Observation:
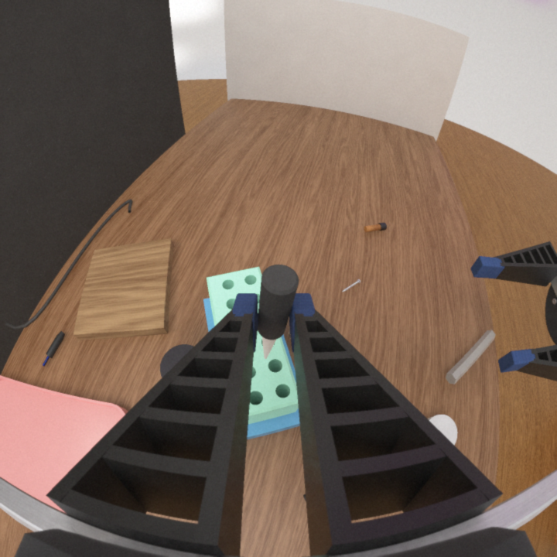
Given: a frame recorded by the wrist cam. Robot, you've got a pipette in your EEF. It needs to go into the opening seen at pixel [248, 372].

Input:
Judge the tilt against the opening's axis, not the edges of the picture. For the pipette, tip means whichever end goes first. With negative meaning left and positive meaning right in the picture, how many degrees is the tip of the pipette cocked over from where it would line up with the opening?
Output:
-4°
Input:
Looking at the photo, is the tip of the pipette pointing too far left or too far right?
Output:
It's pointing too far left.
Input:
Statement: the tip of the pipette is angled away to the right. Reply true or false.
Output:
false
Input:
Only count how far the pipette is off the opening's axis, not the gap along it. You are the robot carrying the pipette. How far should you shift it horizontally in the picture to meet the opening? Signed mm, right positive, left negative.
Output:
-11 mm
